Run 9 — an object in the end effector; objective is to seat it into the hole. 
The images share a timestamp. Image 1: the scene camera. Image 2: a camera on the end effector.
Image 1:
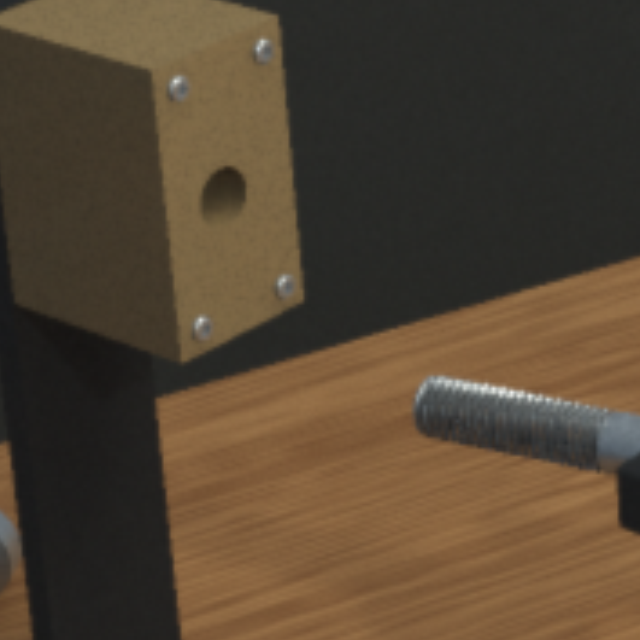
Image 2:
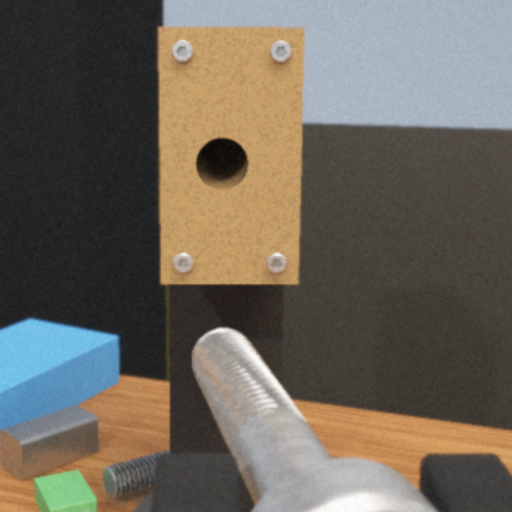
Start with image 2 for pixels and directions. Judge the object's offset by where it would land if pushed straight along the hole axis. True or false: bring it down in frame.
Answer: False

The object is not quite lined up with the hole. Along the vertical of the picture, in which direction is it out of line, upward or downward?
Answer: Downward

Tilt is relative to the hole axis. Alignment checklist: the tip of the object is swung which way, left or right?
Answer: left

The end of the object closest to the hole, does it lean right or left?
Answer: It leans left.

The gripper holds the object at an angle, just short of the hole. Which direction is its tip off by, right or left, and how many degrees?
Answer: Left, 10 degrees
